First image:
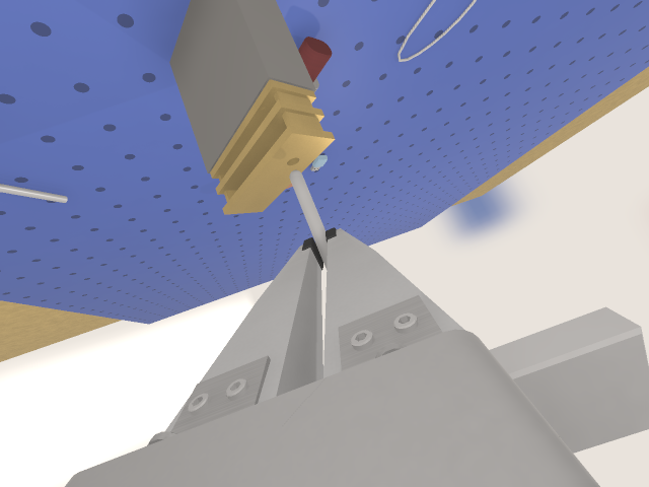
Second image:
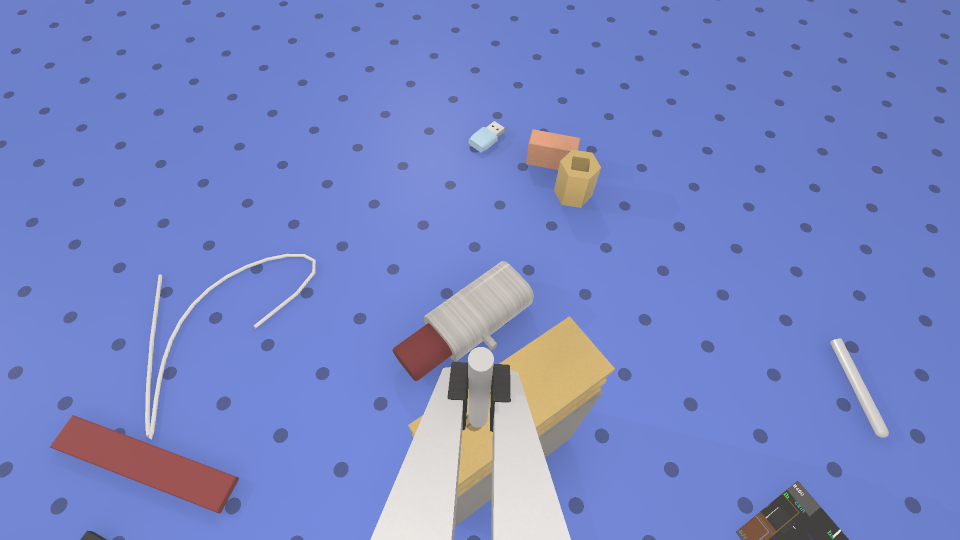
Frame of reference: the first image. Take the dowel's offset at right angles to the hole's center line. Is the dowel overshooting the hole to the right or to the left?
left

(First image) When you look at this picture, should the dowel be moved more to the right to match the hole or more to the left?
right
